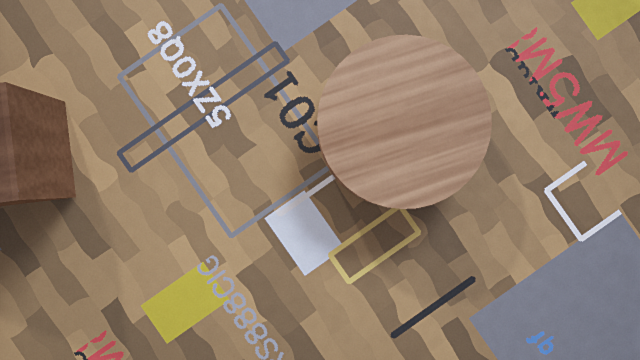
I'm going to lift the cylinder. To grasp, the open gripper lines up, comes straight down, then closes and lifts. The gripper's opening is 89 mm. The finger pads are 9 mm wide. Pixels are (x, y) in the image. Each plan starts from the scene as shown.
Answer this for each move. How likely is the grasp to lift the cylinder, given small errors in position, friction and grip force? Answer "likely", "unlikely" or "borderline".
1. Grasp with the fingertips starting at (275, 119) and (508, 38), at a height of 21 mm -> borderline
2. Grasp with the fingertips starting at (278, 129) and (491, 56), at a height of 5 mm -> likely
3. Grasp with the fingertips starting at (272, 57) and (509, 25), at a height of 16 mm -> unlikely
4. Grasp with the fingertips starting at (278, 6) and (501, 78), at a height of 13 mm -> unlikely
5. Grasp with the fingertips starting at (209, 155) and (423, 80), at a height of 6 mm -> unlikely
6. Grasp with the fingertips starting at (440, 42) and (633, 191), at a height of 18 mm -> unlikely
